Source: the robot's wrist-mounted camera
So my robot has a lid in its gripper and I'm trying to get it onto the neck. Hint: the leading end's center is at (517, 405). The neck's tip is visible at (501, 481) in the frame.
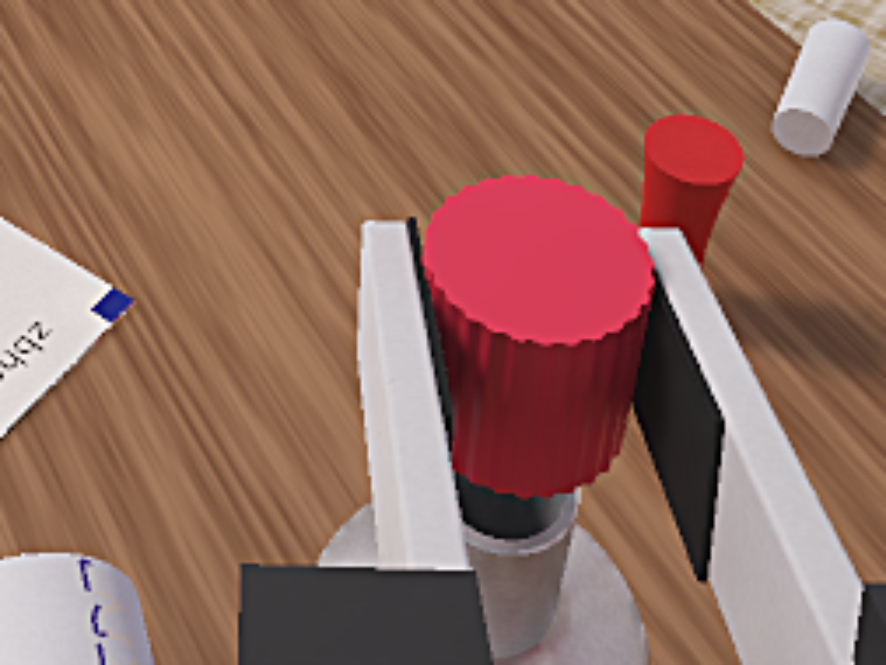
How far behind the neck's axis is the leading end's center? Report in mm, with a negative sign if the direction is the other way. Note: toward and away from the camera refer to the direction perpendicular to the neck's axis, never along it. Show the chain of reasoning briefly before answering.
Leading end at (517, 405), neck at (501, 481)
Gap along the axis ≈ 14.2 mm
Pushed straight on, it lands at (501, 496)
Its miss has a component of 13.7 px toward the viewer
Scale that way ≈ 8.81 px/mm
Offset = 13.7 / 8.81 = 1.6 mm
Final answer: -1.6
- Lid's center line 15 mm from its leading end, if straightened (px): (536, 299)
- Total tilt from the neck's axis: 3°
